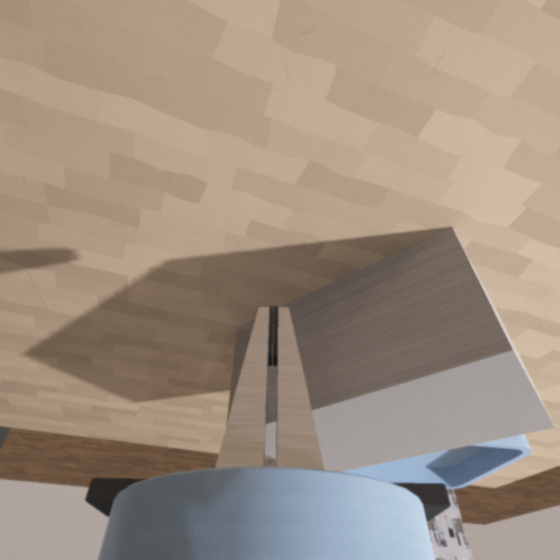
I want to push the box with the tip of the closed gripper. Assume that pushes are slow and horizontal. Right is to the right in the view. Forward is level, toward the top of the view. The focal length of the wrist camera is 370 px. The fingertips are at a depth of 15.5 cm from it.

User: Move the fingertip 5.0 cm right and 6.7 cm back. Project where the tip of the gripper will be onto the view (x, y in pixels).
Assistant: [366, 388]

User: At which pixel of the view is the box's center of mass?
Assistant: [373, 370]

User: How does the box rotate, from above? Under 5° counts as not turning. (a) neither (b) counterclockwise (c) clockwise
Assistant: a

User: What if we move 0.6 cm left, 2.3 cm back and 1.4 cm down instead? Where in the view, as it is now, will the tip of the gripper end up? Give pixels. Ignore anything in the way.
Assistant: [261, 317]

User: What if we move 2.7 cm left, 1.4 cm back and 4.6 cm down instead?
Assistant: [224, 260]

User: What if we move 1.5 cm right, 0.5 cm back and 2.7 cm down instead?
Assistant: [306, 273]

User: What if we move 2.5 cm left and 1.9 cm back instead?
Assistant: [219, 337]
